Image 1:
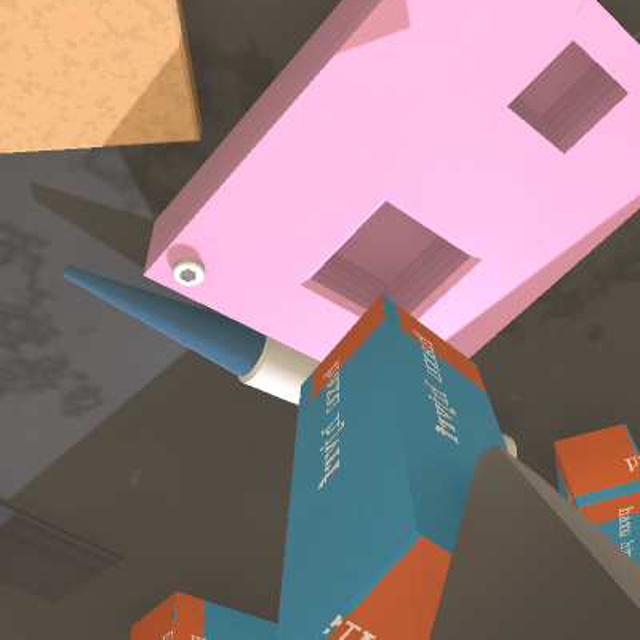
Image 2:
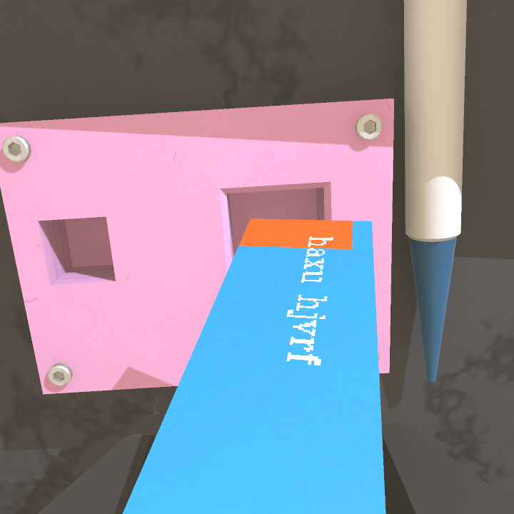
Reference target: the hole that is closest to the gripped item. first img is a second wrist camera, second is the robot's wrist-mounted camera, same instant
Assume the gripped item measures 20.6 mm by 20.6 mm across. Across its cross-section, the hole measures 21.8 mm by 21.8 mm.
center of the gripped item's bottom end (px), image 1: (389, 374)
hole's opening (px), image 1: (392, 271)
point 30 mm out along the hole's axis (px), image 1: (416, 391)
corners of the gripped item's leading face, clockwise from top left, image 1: (381, 293), (475, 363), (396, 451), (300, 385)
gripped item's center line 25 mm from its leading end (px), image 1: (401, 462)
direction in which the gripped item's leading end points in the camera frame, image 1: [-0.14, -0.27, 0.95]
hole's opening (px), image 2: (277, 239)
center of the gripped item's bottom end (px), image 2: (310, 270)
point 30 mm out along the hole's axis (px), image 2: (288, 281)
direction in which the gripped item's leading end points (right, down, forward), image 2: [0.18, -0.51, 0.84]
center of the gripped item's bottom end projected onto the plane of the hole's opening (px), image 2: (297, 240)
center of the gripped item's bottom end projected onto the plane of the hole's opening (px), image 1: (374, 285)
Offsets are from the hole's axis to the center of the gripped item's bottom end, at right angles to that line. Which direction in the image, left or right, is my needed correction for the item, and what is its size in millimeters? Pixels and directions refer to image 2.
Left, 5 mm
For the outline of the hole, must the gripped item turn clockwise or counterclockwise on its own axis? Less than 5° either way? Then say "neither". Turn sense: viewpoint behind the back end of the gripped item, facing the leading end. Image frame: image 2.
neither
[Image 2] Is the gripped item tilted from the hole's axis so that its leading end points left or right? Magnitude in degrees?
11° right
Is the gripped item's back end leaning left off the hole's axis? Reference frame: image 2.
yes
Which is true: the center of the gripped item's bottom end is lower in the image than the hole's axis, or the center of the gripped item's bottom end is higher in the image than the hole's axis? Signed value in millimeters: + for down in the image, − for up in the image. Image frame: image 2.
0
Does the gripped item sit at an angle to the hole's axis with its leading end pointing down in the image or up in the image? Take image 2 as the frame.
up
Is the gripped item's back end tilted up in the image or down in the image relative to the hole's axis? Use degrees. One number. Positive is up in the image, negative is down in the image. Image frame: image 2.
-16
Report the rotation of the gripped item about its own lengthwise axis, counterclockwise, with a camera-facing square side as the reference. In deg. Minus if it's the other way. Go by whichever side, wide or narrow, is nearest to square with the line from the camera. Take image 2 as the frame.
+8
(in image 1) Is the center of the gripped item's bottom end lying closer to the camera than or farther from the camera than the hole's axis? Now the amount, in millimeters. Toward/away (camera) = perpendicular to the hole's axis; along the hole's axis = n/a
3 mm farther
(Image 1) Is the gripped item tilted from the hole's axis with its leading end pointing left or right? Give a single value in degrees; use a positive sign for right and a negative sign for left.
0
